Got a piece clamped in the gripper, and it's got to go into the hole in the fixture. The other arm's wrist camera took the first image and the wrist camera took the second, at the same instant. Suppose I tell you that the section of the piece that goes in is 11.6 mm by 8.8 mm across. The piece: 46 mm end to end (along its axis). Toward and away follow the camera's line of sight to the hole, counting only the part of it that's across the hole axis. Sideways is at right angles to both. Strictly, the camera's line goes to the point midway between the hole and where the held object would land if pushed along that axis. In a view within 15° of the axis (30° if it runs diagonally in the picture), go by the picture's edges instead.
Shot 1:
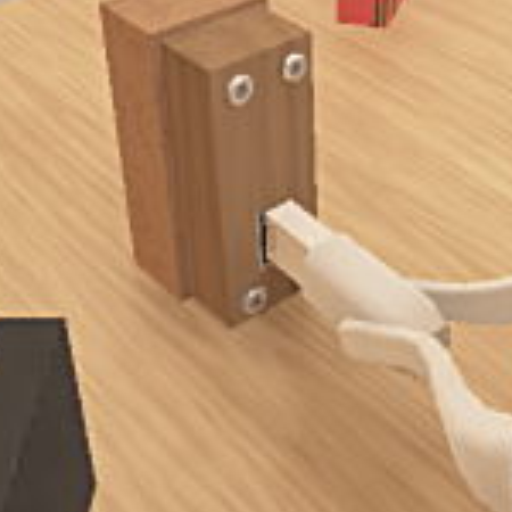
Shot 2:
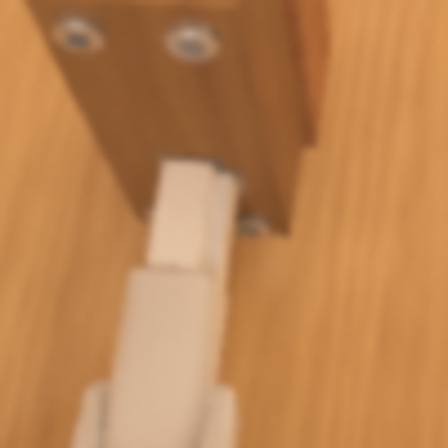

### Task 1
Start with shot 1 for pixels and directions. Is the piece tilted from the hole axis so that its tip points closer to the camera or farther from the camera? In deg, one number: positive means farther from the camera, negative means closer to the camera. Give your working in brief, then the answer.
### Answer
If it were straight, the piece would be seen about 49° from end-on
It's seen about 52° from end-on
Its rear end leans 52 - 49 = 3° farther from the camera, so its tip points closer to the camera
So: -3

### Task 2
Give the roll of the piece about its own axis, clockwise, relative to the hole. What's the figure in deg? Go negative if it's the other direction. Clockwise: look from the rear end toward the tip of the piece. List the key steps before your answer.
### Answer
Across its tip, its midline runs from (260, 236) to (294, 219)
Matched to the hole, that would run from (260, 236) to (294, 219)
So it's rolled about 0°
So: 0

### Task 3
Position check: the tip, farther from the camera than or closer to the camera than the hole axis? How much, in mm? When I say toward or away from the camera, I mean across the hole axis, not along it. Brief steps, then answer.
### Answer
Shot 1: tip at (277, 227), hole at (275, 234)
Shot 2: tip at (196, 176), hole at (196, 179)
Let g be the gap along the axis, d the offset away from shot 1's camera, and s the offset downward in shot 1
s ≈ -1.4 mm
In shot 1 it looks -0.4 mm out along the axis: 0.76 g + 0.65 d = -0.4
In shot 2 it looks -0.1 mm across the axis (right is positive): 0.79 d - 0.62 s = -0.1
Solving: g = 0.5 mm, d = -1.2 mm
So: 1.2 mm closer

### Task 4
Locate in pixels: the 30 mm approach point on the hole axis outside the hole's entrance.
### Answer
(370, 305)

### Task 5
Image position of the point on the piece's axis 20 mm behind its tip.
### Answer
(339, 278)

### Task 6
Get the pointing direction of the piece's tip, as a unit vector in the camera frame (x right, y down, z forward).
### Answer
[-0.66, -0.43, 0.62]

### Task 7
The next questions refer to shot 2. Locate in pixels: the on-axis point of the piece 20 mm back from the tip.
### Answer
(174, 317)

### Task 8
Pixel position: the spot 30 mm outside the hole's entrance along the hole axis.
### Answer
(160, 388)

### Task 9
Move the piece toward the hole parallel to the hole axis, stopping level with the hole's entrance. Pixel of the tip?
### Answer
(197, 173)

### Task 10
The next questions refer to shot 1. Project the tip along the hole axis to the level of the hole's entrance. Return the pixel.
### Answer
(276, 226)
